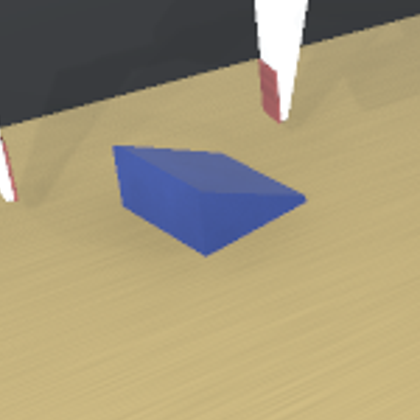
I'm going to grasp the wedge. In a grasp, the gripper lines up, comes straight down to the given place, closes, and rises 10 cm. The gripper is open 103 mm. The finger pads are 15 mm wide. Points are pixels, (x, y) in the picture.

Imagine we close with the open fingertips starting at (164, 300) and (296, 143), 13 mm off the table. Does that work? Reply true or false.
false
